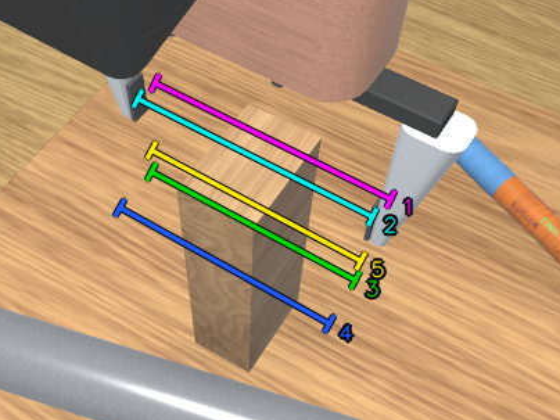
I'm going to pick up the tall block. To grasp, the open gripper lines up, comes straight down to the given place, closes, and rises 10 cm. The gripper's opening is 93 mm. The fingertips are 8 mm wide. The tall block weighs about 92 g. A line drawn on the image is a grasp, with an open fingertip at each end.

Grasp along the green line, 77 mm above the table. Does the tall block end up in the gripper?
Yes.
